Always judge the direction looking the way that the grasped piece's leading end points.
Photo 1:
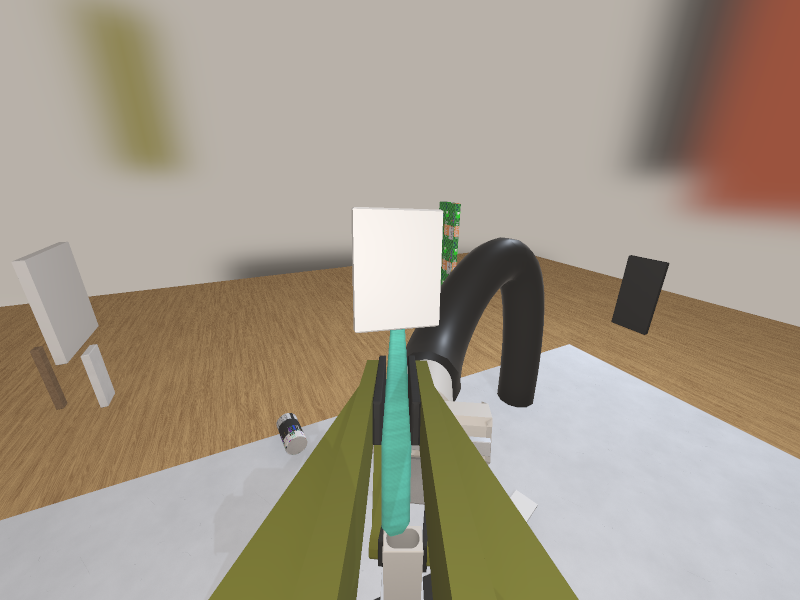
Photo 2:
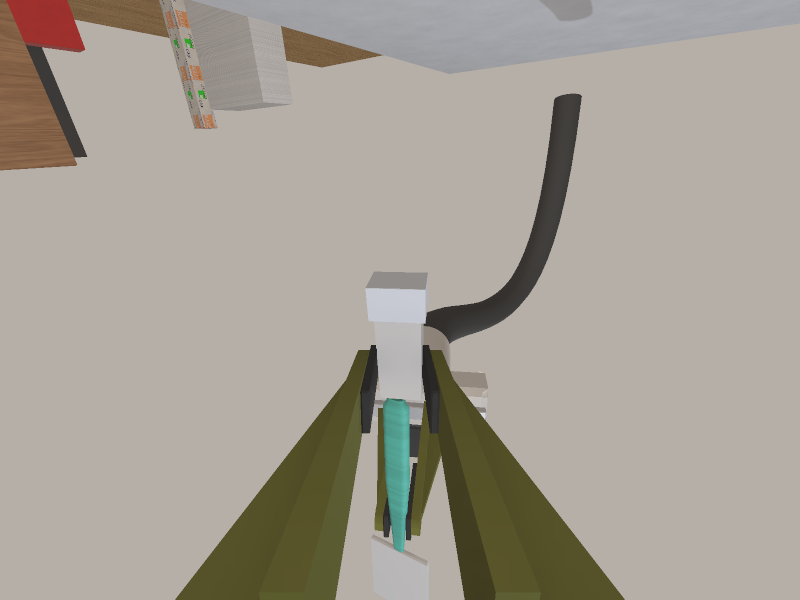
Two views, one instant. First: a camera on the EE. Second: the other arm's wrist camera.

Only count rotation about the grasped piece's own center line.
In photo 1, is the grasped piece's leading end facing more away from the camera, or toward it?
away

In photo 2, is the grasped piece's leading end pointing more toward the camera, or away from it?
toward

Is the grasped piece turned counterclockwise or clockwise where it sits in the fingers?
counterclockwise
